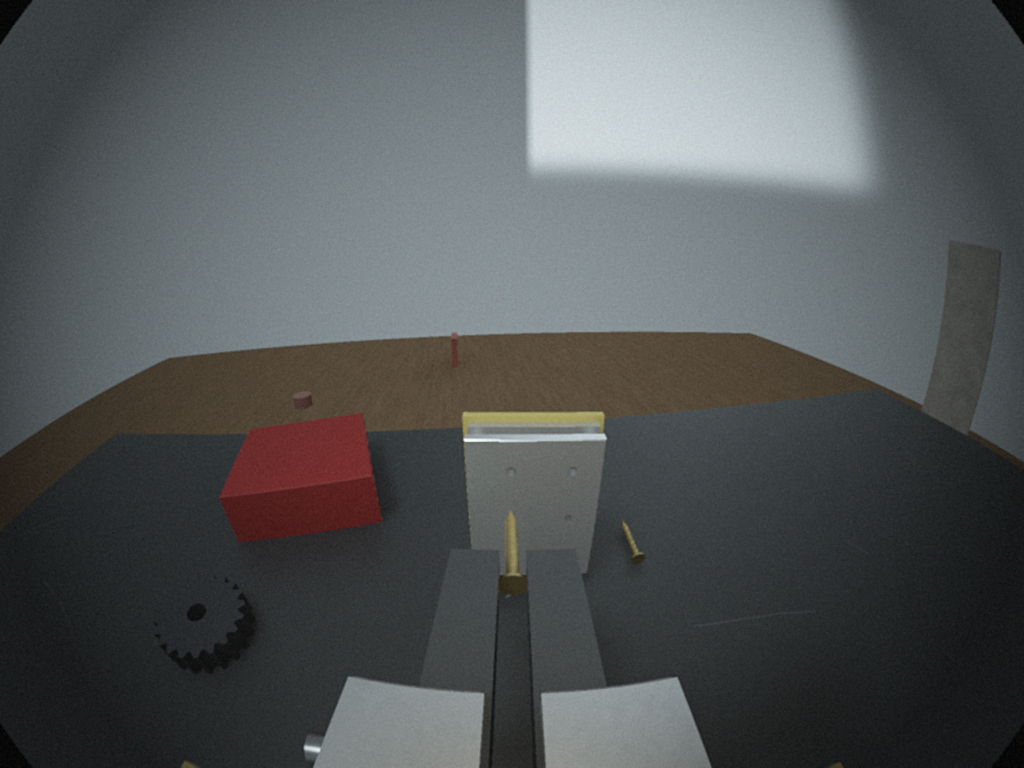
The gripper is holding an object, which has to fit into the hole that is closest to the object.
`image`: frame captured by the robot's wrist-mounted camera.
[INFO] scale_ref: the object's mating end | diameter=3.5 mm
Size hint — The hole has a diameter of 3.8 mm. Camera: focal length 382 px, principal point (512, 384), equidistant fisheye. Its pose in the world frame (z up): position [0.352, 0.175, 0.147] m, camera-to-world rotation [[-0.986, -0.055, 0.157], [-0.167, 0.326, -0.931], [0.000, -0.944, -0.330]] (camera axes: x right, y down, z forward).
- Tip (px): (510, 511)
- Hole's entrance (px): (511, 471)
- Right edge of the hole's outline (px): (516, 471)
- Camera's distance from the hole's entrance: 14.3 cm
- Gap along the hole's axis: 24 mm
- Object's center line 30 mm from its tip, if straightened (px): (509, 582)

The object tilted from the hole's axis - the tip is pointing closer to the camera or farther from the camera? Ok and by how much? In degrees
Farther, 2.1 deg

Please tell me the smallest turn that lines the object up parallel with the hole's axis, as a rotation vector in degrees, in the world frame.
[-2, 0, -2]

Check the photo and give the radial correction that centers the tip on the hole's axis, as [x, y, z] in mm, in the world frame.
[0.0, 0.0, 0.0]
